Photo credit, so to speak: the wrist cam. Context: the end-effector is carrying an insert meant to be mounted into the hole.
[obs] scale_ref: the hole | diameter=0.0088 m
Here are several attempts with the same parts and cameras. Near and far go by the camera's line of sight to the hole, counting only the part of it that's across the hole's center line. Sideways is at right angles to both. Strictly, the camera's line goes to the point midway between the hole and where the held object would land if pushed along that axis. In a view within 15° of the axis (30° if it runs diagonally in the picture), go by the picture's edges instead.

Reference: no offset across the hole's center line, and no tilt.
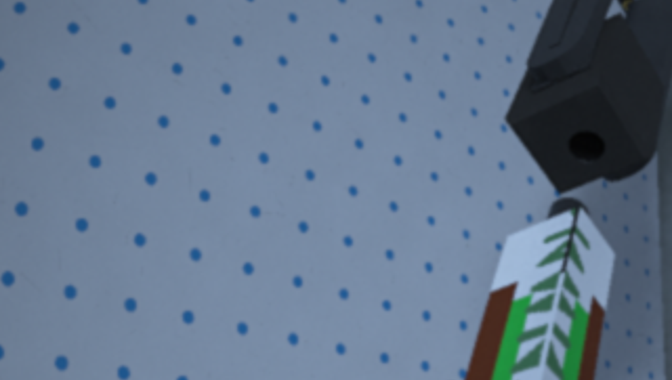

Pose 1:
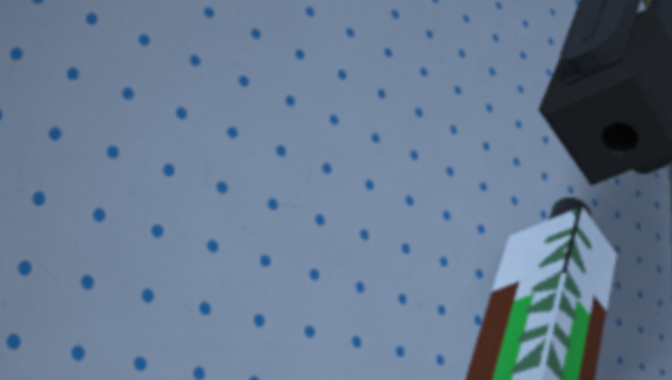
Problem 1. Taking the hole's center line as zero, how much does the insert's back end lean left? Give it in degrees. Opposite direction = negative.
0
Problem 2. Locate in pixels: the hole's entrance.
(619, 138)

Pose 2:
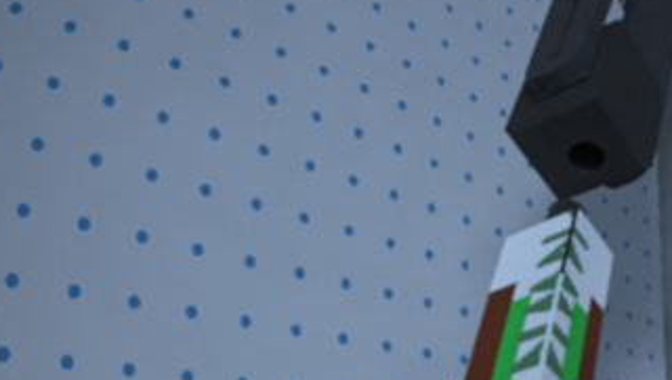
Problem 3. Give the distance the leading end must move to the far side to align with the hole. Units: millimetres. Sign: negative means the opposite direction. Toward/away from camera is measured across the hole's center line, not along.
3.3
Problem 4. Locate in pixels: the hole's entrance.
(586, 156)

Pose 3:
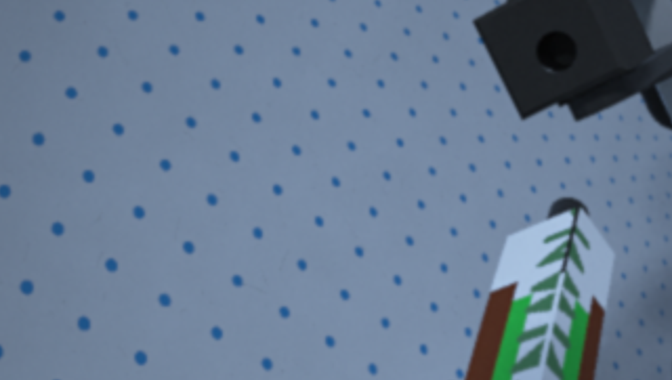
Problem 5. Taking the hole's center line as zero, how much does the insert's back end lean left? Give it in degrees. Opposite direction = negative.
-3
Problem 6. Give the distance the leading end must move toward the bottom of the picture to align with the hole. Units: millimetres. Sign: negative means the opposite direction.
-33.9
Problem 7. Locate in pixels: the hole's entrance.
(556, 51)

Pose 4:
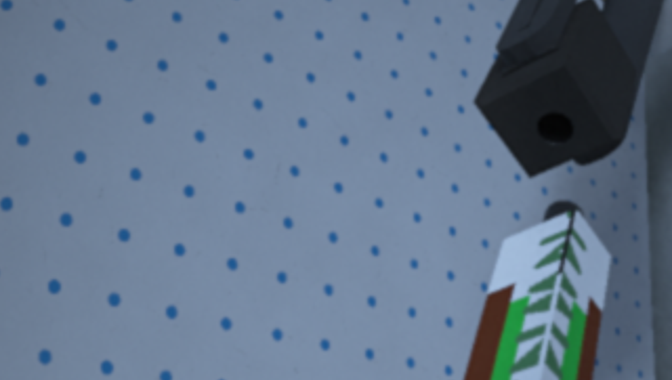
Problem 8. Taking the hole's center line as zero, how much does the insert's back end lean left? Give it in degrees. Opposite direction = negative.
0
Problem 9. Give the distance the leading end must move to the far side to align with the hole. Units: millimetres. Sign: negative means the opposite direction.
-3.2
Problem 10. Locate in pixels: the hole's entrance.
(555, 128)
